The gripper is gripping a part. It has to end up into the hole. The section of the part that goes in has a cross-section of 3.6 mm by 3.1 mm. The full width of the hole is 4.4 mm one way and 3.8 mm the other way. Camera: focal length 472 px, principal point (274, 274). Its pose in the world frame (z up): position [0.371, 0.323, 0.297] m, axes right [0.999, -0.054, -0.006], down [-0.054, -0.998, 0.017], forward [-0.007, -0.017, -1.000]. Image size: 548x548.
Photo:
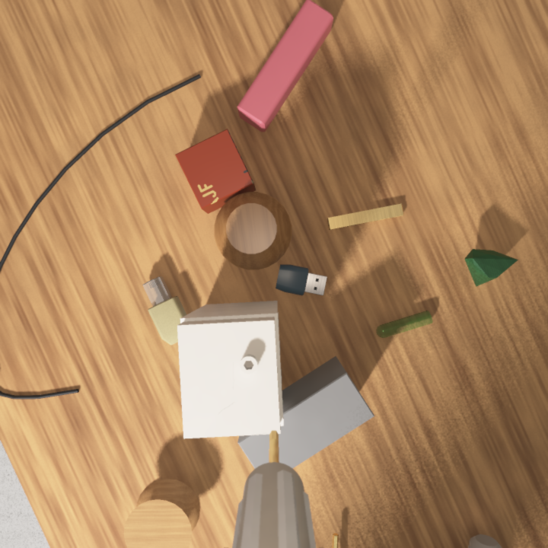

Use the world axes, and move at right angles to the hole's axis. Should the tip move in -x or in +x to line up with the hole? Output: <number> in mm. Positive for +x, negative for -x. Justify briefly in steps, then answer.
Move right ≈ -13.8 mm, along [0.99, -0.17, 0.00]
Move away from the camera ≈ -25.4 mm, along [-0.17, -0.99, 0.00]
x: -13.8 × 0.99 + -25.4 × -0.17 = -9.3 mm
Answer: -9.3
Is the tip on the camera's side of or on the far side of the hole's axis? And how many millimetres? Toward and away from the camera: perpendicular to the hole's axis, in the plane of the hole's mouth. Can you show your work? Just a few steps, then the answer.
Tip at (274, 434), hole at (248, 365)
Gap along the axis ≈ 6.7 mm
Pushed straight in, it lands at (274, 428)
Its miss has a component of 59.8 px away from the camera
Scale that way ≈ 2.35 px/mm
Offset = 59.8 / 2.35 = 25.4 mm
Answer: Far side, 25.4 mm
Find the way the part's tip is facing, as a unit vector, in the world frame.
[-0.01, 0.00, -1.00]
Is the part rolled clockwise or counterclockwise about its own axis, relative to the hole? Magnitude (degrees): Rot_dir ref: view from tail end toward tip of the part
Can't tell exactly from this view: probably between 16° clockwise and 12° counterclockwise. A closer look or another angle would help.
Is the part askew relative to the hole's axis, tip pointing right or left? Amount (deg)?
0°
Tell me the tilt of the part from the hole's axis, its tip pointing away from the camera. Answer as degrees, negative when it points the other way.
0
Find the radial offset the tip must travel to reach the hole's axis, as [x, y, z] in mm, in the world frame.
[-9.3, 27.4, 0.0]
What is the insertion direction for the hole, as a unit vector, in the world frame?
[0.00, 0.00, -1.00]
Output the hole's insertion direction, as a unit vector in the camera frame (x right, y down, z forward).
[0.01, -0.02, 1.00]
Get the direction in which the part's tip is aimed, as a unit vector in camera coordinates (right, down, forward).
[0.00, -0.02, 1.00]
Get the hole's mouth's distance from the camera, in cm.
20.4 cm
